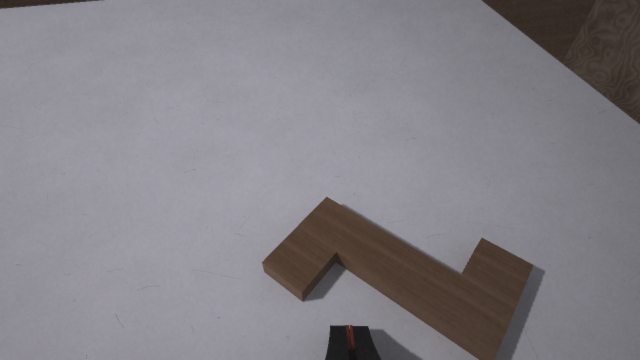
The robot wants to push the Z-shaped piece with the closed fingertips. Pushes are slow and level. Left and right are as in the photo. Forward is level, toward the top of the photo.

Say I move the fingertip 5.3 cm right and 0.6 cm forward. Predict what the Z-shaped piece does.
It slides, and turns counterclockwise by about 10° (seen from above).
